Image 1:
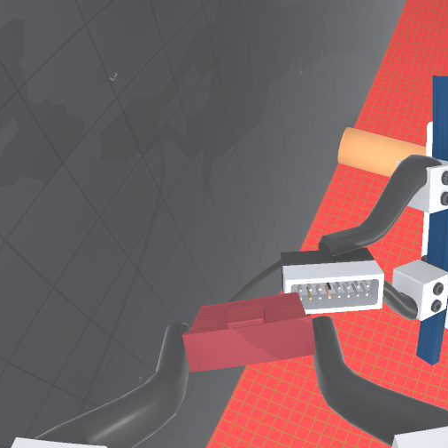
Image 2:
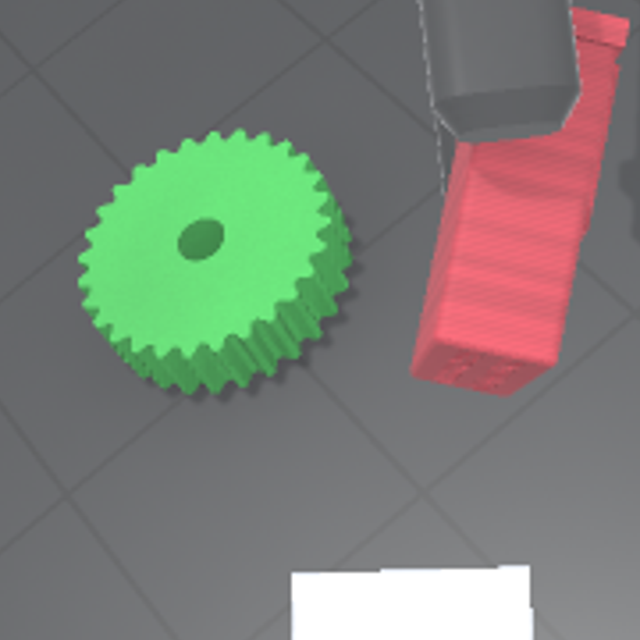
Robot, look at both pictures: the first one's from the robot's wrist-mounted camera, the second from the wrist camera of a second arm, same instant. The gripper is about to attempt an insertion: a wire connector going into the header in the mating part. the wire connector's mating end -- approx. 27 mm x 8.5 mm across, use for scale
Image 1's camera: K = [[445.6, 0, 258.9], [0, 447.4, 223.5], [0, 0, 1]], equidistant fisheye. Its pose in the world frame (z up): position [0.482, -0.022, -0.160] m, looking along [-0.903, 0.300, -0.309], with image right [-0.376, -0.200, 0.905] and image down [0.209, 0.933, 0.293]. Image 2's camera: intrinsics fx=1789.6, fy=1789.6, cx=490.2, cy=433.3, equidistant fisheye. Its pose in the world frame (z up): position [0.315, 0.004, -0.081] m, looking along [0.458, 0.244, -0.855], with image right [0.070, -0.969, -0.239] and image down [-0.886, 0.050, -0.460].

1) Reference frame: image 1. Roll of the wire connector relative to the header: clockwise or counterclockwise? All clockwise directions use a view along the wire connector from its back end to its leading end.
Counterclockwise
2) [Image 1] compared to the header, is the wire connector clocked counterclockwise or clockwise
counterclockwise
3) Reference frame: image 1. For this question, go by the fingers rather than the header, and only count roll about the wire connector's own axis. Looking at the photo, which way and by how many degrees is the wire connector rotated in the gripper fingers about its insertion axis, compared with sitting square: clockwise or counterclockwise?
counterclockwise, 6.3°
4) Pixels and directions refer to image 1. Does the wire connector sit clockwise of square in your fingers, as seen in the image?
No
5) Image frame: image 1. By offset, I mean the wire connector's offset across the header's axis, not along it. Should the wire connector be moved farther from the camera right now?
Yes
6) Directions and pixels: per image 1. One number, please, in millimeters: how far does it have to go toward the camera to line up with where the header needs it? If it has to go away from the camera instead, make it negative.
-7.4 mm
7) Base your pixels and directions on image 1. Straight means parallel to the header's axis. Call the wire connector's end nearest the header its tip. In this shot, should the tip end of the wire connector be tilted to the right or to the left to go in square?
It should be tilted to the right.
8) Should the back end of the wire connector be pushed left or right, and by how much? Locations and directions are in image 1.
Left, 1.8°
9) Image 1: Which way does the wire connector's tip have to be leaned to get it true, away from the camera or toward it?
Toward
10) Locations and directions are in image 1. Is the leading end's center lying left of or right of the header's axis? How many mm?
Left, 24.8 mm
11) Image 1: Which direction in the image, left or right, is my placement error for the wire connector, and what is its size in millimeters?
Left, 24.8 mm
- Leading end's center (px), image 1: (251, 313)
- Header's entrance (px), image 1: (335, 295)
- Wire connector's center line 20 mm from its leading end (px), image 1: (249, 338)
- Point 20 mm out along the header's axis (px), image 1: (348, 329)
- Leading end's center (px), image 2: (475, 372)
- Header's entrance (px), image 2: (422, 570)
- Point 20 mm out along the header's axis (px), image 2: (412, 236)
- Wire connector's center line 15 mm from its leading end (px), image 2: (514, 178)
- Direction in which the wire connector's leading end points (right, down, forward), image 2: [-0.19, 0.98, -0.08]
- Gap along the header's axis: 14.5 mm
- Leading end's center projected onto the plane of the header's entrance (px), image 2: (481, 568)
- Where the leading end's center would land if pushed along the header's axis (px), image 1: (250, 290)
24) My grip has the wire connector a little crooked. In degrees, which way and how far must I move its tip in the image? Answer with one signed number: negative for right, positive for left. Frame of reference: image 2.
-13.1°
